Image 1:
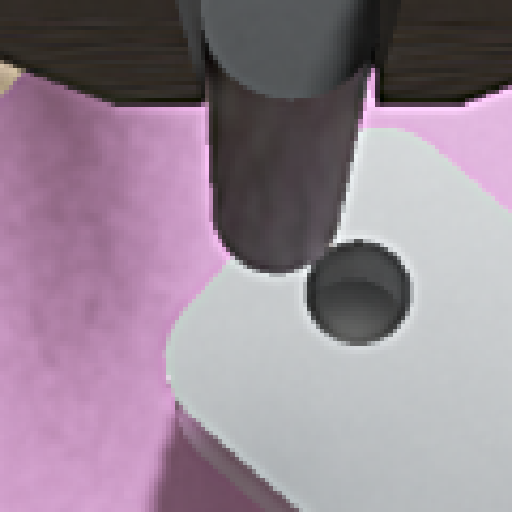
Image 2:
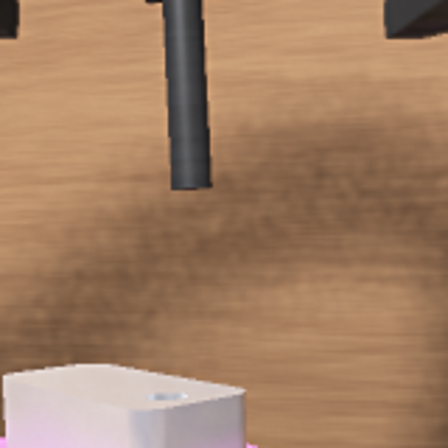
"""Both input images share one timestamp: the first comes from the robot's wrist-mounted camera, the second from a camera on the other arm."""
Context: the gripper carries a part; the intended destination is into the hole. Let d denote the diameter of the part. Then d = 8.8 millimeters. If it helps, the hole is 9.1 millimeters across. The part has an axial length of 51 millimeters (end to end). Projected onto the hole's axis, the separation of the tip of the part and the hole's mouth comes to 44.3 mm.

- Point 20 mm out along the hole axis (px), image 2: [162, 304]
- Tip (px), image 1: [276, 210]
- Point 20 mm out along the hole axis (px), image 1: [365, 240]
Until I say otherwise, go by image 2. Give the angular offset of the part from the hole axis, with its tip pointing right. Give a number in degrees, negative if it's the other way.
1
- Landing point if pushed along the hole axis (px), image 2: [199, 393]
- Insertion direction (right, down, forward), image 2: [0.04, 1.00, 0.01]
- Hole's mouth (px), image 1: [358, 292]
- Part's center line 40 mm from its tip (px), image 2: [182, 6]
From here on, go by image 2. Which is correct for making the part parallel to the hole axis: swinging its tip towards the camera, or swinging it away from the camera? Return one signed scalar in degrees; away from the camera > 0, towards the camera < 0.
3
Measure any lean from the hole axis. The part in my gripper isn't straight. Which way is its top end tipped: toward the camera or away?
Away from the camera.
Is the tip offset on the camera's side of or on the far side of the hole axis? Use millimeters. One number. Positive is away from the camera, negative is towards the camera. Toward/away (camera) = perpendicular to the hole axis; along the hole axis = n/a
2
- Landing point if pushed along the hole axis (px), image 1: [279, 331]
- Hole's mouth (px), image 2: [166, 396]
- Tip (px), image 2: [191, 188]
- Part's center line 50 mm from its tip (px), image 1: [291, 16]
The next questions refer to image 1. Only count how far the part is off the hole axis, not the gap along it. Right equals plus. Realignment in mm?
7 mm
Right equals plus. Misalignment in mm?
-7 mm
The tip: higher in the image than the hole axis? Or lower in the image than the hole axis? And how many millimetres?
Lower, 3 mm
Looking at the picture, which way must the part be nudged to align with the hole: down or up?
Up
